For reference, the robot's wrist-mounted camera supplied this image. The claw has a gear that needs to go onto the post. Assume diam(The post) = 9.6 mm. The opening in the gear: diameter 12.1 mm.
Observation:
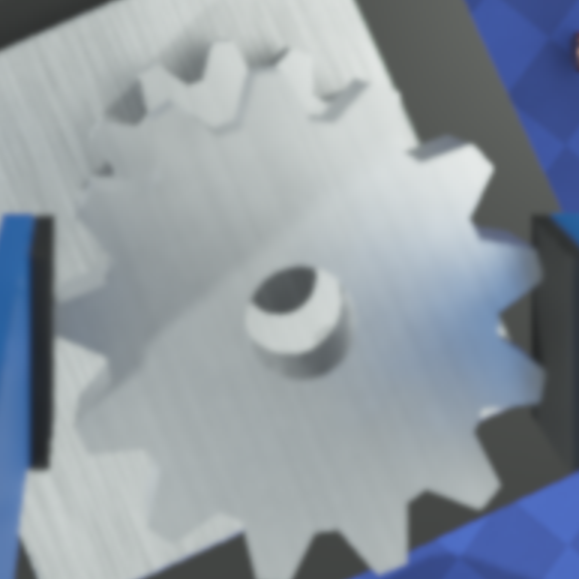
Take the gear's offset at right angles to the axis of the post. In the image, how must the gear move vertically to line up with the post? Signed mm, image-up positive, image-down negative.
+0.9 mm
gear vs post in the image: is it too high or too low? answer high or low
low
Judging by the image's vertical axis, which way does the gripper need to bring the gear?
Up
